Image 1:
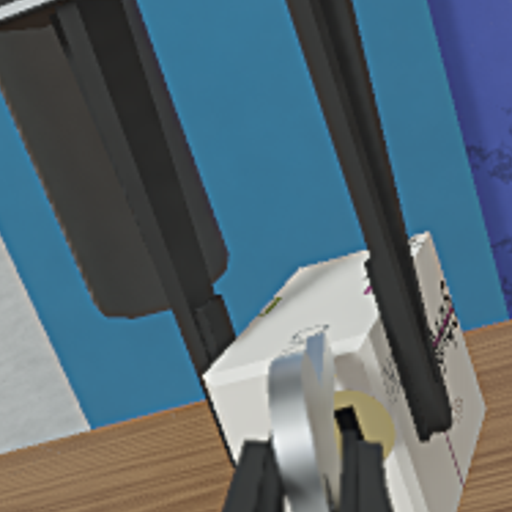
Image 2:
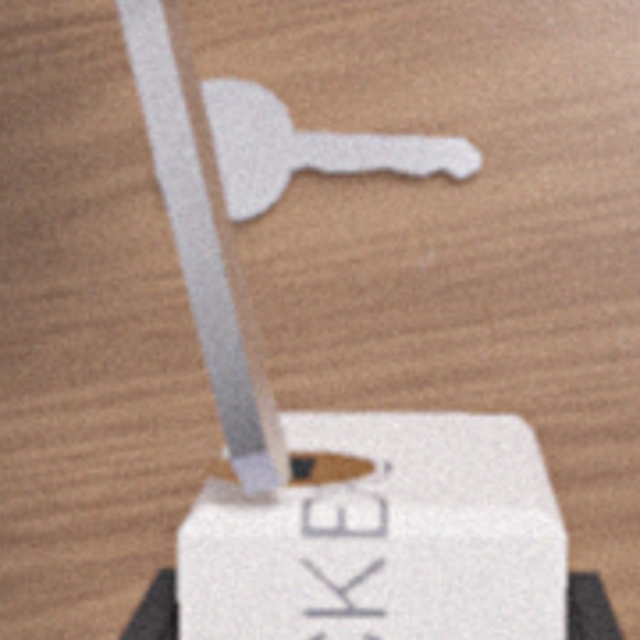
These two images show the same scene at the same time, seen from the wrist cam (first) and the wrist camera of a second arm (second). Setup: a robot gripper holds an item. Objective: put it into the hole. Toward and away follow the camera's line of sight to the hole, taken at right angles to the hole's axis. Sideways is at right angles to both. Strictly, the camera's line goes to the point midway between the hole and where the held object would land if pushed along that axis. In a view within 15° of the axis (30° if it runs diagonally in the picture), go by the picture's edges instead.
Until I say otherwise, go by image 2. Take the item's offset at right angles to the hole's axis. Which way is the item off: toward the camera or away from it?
Toward the camera, 13.2 mm.
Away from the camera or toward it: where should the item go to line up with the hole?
Away from it
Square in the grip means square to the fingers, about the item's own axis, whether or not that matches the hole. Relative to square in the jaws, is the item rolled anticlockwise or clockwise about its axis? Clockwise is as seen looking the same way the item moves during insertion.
anticlockwise
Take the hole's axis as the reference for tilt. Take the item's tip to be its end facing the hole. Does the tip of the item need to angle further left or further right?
Further left
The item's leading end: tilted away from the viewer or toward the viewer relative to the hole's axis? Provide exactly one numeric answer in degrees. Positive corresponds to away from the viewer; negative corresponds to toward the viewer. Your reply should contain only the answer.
-1
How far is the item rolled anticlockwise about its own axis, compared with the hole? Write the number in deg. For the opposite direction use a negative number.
-4
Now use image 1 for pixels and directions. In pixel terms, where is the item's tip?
(322, 352)
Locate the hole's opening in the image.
(351, 432)
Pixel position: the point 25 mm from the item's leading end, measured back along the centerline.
(318, 408)
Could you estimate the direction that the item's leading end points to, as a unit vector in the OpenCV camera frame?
[0.02, -0.27, 0.96]
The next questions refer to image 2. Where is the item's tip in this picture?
(269, 486)
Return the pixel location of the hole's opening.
(292, 468)
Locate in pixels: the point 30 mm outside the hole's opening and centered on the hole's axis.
(288, 68)
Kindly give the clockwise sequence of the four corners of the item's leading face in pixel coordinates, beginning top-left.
(253, 485), (290, 478), (285, 486), (247, 493)
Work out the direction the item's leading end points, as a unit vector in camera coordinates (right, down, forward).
[0.21, 0.96, 0.20]
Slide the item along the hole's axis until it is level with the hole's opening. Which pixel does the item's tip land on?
(269, 511)
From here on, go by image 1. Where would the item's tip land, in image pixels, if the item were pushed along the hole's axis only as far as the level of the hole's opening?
(325, 348)
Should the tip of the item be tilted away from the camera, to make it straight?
No
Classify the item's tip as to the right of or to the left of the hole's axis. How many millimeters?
left, 9.5 mm
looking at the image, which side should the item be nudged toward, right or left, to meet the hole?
right
